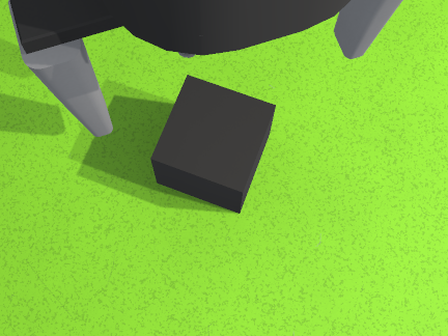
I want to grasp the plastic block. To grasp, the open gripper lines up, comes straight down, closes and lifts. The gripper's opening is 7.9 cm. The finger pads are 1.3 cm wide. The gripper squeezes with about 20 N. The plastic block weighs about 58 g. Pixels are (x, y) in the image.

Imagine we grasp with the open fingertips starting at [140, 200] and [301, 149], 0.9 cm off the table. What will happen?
It slips out as the fingers close.
